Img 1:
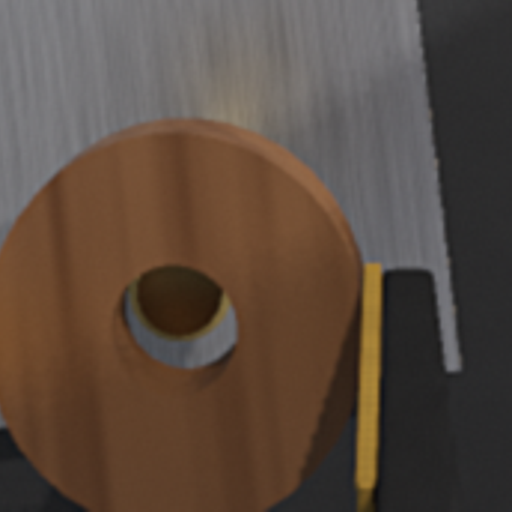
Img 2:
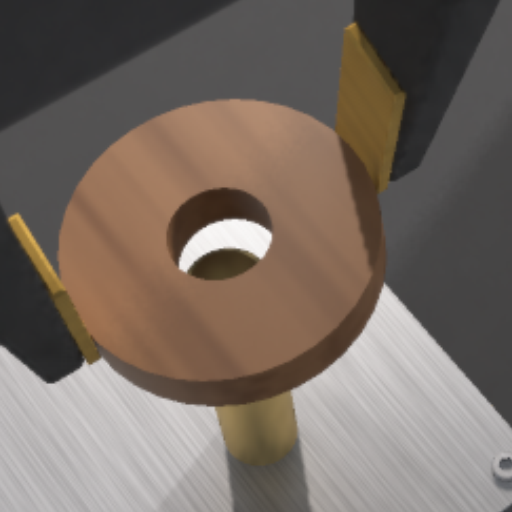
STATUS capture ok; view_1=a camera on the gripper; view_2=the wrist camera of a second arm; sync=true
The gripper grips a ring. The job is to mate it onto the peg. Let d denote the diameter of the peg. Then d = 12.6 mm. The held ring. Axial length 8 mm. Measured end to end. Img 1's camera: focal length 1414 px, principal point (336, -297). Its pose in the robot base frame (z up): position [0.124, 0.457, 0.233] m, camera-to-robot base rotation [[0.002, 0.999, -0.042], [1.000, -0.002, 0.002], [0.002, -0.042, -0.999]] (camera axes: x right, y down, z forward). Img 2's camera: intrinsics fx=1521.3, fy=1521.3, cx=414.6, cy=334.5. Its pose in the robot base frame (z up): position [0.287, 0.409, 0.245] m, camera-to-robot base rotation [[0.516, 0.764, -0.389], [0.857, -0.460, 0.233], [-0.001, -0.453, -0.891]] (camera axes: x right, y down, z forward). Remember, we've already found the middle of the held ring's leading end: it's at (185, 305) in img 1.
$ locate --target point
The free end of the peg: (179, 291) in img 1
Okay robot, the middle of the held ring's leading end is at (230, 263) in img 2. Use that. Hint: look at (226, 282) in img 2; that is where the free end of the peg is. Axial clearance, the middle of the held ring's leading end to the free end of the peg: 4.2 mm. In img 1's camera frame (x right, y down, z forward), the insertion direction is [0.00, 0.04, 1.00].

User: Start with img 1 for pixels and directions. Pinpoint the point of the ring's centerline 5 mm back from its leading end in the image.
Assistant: (178, 320)
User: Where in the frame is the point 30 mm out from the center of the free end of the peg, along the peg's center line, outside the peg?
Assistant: (146, 405)
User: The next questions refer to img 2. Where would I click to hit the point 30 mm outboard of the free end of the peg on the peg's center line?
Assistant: (198, 163)
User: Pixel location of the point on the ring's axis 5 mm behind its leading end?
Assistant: (223, 245)
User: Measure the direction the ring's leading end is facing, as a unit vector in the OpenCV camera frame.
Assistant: [0.07, 0.45, 0.89]
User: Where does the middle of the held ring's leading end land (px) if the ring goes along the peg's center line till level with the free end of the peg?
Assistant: (233, 279)
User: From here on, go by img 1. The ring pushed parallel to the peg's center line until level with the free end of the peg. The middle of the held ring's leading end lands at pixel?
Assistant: (189, 291)
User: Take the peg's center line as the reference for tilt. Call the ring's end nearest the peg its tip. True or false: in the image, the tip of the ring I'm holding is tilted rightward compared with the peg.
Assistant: True
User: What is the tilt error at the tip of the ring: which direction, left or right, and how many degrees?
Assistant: Right, 3.7°
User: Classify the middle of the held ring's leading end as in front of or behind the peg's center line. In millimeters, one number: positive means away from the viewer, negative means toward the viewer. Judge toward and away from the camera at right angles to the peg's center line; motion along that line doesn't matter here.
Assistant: -0.4
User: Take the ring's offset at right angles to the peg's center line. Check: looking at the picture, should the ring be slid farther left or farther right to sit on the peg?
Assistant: Farther left
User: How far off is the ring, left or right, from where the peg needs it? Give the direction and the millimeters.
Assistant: 1.1 mm right
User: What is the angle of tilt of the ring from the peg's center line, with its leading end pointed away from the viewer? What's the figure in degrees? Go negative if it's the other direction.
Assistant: 0.9
